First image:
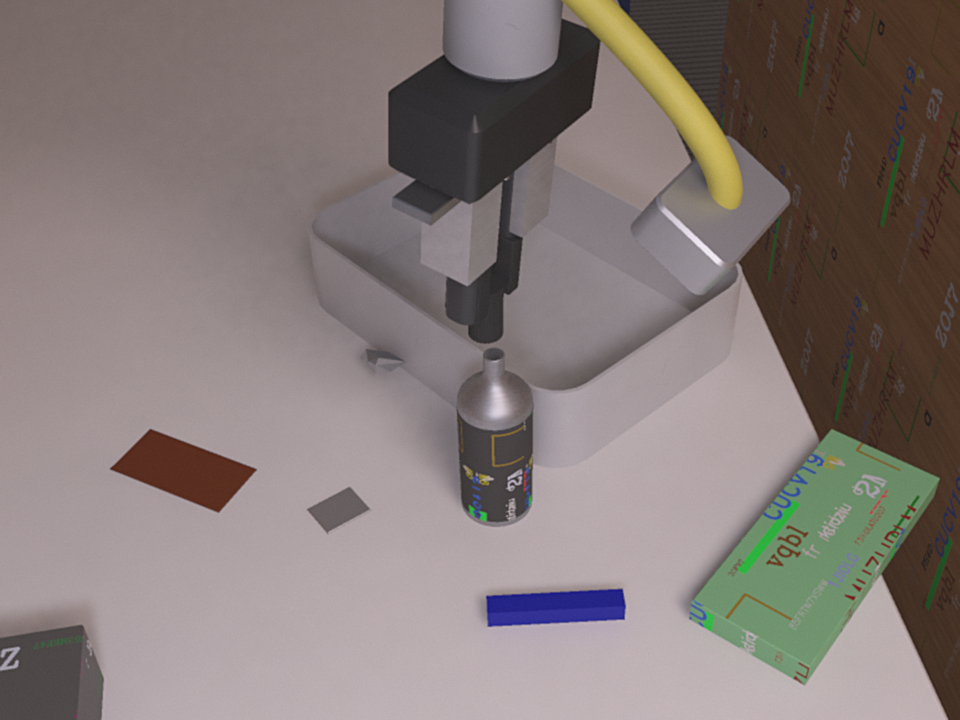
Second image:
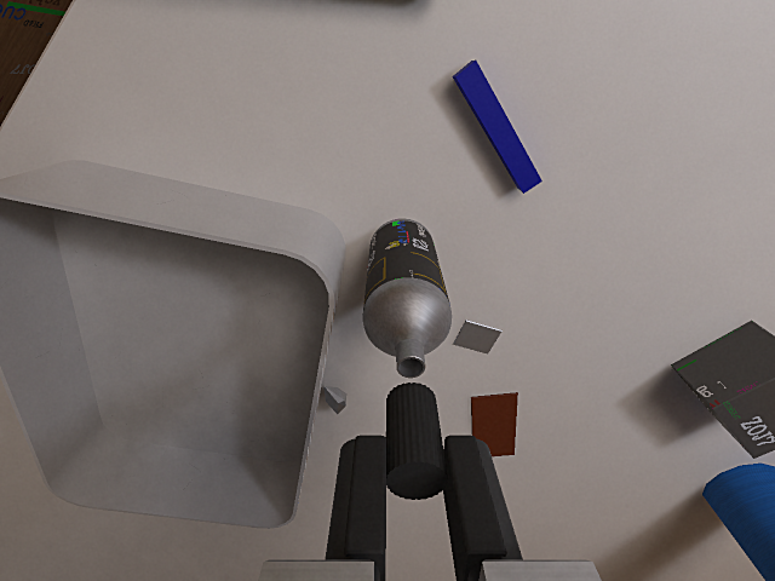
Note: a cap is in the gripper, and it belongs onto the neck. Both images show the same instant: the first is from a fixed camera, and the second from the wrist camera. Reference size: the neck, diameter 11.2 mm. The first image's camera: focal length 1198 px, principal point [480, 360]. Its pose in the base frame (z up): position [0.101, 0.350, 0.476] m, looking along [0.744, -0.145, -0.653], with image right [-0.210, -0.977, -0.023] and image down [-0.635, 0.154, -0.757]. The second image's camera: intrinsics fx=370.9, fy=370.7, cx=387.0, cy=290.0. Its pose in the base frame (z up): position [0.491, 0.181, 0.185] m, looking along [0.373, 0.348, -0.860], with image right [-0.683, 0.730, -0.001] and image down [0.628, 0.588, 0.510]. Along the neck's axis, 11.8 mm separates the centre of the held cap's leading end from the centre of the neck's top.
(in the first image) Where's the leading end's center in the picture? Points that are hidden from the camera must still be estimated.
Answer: [485, 332]
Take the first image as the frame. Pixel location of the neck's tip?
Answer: [493, 354]
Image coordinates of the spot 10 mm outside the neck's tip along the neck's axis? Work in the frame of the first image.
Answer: [493, 339]
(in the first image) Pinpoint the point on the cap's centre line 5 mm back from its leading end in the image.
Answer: [485, 324]
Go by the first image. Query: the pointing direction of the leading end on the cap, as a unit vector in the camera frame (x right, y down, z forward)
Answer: [0.01, 0.75, 0.66]
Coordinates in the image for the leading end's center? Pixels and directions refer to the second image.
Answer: [411, 400]
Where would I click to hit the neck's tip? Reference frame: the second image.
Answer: [411, 367]
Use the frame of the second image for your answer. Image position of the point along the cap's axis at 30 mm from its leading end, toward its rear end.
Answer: [416, 478]
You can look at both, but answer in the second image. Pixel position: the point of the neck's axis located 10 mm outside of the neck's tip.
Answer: [412, 386]
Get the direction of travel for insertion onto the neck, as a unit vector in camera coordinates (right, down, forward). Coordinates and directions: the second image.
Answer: [0.00, -0.51, 0.86]
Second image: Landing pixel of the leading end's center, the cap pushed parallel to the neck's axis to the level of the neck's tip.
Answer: [409, 377]
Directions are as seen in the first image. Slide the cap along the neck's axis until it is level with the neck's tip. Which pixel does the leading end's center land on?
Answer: [486, 350]
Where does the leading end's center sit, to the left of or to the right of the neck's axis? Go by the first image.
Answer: left
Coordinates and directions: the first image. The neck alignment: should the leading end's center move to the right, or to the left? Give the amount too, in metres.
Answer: right, 0.0039 m
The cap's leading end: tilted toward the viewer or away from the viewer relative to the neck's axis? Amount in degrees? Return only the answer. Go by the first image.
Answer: away, 1°
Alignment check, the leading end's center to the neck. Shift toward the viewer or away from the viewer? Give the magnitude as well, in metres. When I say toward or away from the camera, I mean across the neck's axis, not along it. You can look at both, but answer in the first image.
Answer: toward, 0.0033 m
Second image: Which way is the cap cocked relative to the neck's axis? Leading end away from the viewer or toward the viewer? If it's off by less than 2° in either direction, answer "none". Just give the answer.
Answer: none
